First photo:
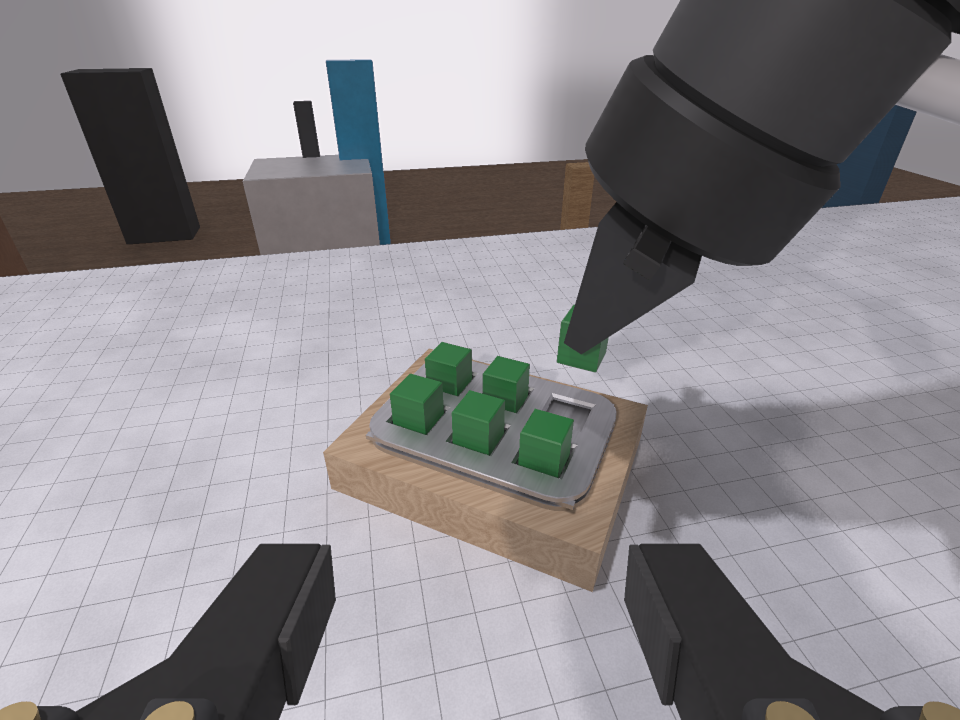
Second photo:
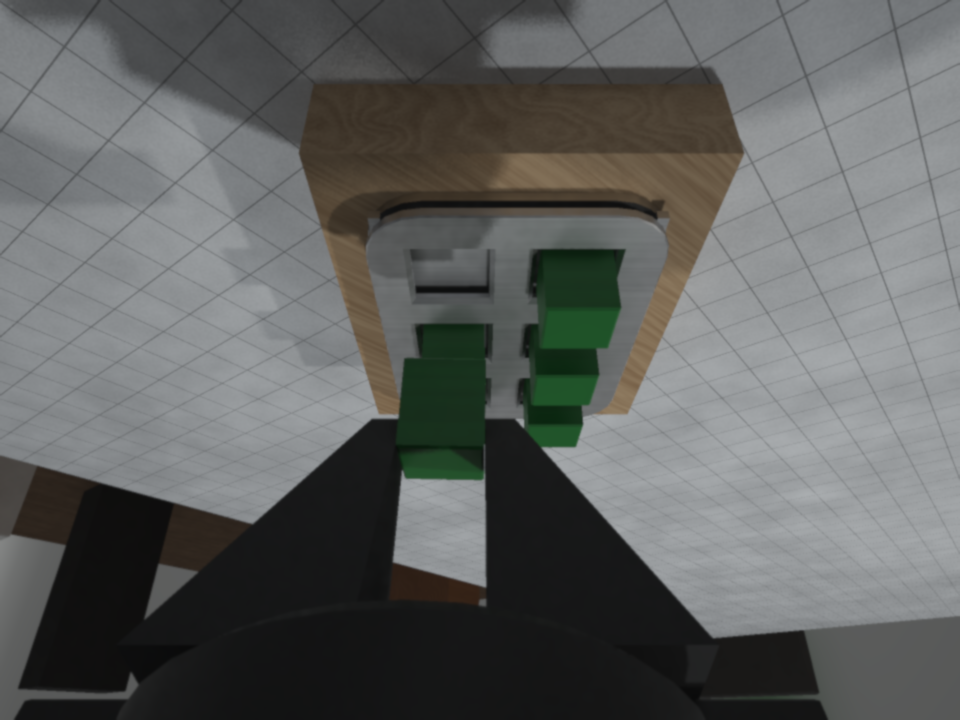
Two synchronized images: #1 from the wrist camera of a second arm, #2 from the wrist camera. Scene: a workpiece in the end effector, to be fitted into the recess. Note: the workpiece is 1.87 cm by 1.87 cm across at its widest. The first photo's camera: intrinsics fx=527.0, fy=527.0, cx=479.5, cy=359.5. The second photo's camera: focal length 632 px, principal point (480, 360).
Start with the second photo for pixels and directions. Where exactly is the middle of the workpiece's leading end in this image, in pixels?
(447, 377)
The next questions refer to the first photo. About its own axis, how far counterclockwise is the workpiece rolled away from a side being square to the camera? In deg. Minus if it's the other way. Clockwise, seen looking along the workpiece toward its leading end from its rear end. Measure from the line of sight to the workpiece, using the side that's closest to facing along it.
-11
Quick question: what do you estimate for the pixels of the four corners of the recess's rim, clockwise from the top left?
(553, 394), (592, 405), (581, 430), (539, 418)
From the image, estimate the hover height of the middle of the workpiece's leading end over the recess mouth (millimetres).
34 mm
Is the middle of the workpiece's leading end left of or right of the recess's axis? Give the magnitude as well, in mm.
right, 4 mm
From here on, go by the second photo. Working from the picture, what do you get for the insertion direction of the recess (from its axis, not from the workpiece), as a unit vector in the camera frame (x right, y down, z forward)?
[0.00, -0.86, 0.52]
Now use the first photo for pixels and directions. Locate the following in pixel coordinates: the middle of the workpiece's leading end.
(581, 358)
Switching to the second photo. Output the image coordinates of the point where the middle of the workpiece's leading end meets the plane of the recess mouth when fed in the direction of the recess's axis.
(450, 268)
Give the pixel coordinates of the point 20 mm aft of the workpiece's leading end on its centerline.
(442, 454)
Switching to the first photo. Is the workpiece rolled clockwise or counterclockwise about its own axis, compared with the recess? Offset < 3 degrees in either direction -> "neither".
neither
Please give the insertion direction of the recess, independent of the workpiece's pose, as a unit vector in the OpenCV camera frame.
[0.00, 0.83, 0.55]
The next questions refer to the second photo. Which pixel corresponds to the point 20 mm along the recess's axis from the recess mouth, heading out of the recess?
(449, 339)
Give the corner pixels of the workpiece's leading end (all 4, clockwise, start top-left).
(407, 357), (483, 358), (483, 395), (413, 394)
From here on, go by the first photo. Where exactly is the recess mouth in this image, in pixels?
(566, 411)
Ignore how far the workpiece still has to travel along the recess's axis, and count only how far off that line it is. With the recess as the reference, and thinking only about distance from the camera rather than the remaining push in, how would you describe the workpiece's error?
Closer to the camera than the target
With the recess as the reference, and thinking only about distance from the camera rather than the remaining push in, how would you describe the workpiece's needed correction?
Further from the camera
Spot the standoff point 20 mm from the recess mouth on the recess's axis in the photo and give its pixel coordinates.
(570, 379)
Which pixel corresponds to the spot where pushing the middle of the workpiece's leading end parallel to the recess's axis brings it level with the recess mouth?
(574, 413)
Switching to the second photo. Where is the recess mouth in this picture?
(451, 278)
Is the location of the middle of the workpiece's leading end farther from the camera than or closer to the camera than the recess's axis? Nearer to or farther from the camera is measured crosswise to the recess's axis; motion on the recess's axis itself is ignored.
closer
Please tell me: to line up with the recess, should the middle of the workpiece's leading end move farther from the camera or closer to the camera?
farther
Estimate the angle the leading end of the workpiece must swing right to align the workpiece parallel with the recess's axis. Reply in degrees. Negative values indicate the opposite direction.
-1
